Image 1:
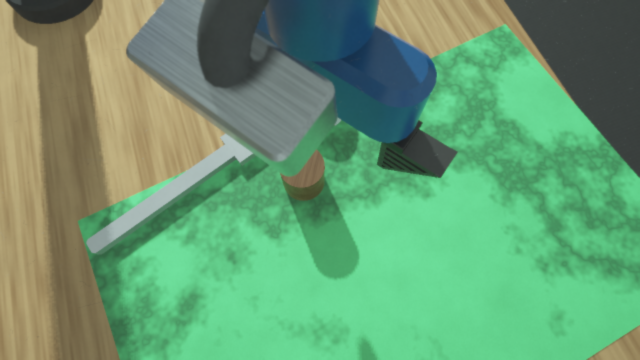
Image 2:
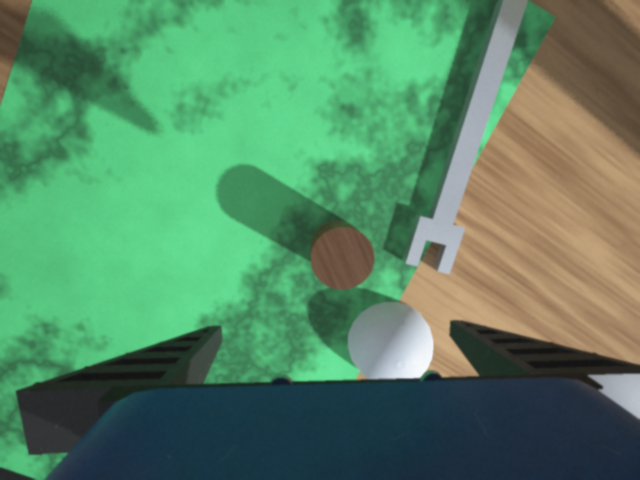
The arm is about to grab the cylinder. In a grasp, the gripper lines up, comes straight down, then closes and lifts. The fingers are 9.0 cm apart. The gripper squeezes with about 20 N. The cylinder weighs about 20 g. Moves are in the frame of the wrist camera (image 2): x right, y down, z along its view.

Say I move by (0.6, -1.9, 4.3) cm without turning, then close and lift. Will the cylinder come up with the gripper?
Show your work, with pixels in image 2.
Open fingertips: (260, 271) and (426, 268)
Their height above the table: 4.0 cm
Way in: clear.
Between the pads: nothing. They close 0.5 cm short of it.
Answer: No
